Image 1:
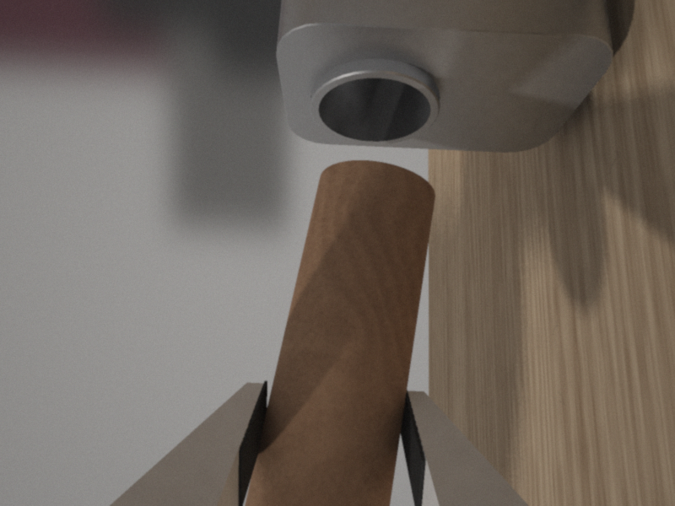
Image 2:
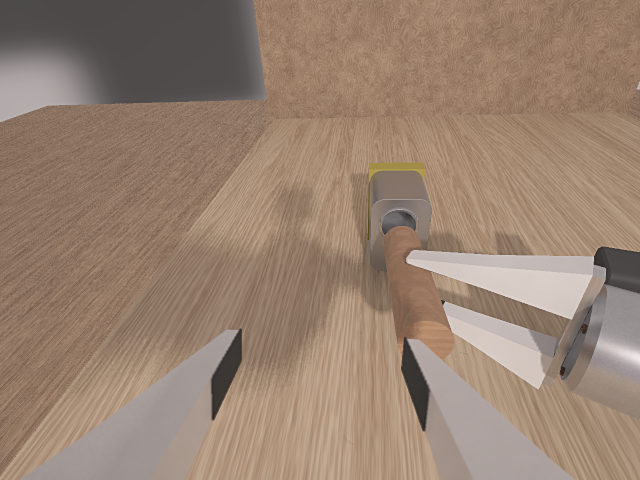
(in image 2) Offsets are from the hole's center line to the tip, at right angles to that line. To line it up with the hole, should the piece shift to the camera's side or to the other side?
the camera's side

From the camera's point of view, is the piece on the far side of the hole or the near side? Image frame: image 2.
The far side

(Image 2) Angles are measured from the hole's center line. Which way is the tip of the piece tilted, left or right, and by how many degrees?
Left, 2 degrees

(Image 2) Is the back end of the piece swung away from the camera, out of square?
No

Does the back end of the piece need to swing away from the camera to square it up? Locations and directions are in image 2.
Yes

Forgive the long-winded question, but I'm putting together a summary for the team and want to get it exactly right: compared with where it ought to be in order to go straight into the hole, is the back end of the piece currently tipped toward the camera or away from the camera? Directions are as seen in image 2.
Toward
